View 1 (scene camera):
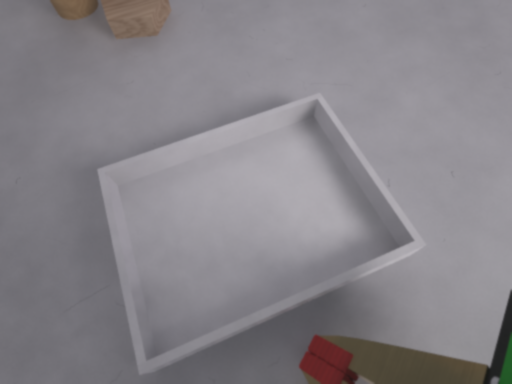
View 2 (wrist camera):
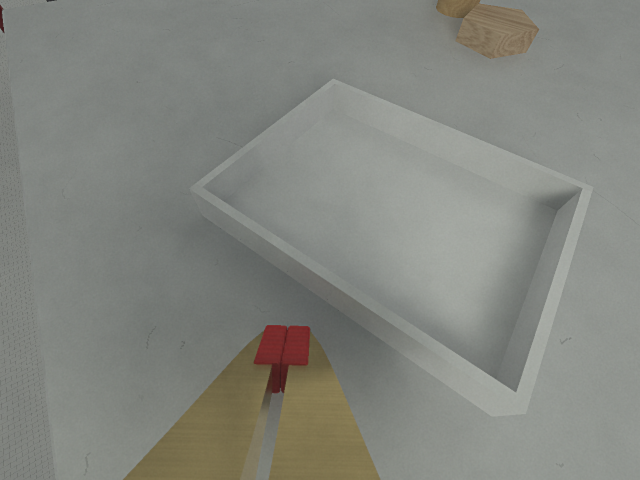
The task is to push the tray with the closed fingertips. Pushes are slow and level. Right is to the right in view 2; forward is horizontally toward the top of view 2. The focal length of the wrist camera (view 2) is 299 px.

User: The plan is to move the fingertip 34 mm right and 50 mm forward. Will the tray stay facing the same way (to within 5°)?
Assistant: Yes.
